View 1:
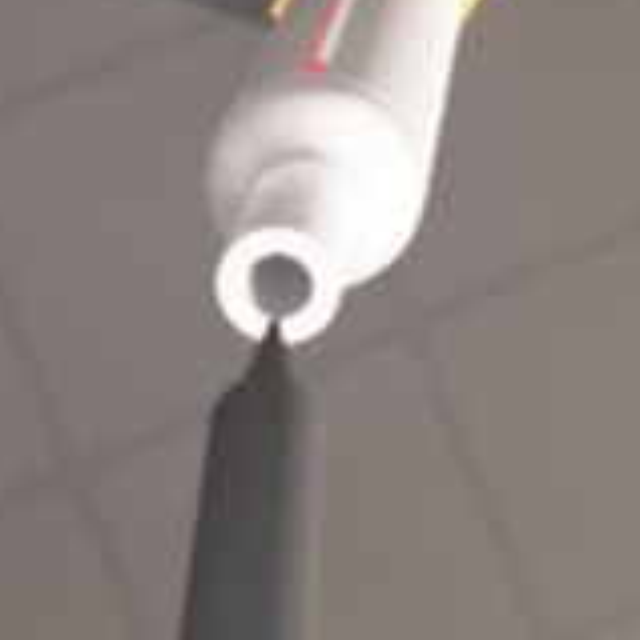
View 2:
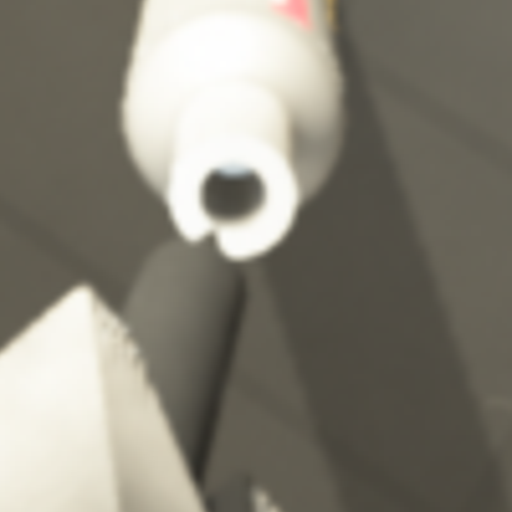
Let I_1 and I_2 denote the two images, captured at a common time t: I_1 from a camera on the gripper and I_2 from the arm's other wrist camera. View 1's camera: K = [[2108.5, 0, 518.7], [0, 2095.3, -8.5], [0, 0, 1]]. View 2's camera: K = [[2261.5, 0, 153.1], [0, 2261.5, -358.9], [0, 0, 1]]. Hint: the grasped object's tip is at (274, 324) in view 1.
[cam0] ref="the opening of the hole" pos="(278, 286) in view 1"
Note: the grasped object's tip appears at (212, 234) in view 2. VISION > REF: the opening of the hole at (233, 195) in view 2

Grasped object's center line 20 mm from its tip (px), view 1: (264, 434)
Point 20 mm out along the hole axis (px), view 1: (244, 383)
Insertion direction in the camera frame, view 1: [0.02, -0.24, 0.97]
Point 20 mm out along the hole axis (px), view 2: (231, 272)
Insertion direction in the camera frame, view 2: [0.04, -0.05, 1.00]
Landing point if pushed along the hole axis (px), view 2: (214, 193)
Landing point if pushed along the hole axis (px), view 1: (291, 273)

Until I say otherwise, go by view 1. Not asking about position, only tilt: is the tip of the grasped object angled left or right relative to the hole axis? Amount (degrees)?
Left, 5°

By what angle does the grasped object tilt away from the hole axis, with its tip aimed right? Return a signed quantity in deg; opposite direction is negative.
-5

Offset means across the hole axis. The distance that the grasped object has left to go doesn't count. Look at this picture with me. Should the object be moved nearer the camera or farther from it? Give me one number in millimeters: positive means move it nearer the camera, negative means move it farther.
-1 mm

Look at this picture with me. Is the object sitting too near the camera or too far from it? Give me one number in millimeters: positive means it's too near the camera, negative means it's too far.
+1 mm

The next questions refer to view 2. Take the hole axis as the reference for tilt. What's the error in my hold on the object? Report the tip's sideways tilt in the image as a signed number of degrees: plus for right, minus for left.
4°
